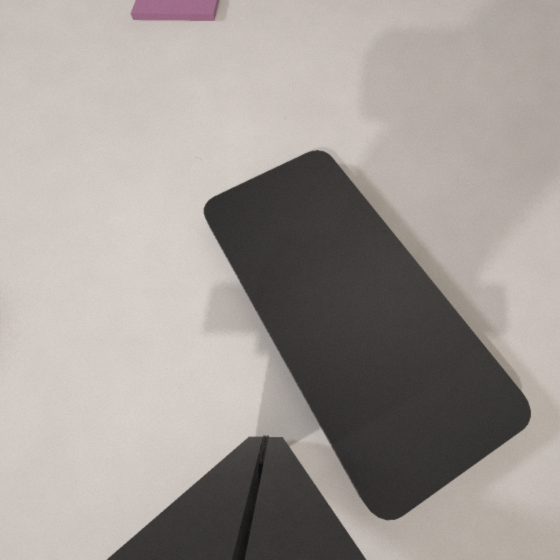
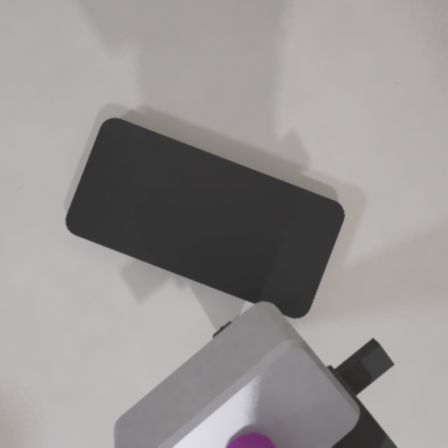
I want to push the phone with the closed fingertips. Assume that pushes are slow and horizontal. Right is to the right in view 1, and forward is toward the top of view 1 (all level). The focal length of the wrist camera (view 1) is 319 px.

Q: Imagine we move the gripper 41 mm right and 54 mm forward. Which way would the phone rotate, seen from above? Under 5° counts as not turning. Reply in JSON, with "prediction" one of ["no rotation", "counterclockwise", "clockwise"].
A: {"prediction": "counterclockwise"}

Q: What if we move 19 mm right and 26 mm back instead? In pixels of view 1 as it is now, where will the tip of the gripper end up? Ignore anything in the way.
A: (316, 522)

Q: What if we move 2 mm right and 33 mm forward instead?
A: (272, 362)

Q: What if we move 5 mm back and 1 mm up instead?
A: (265, 459)
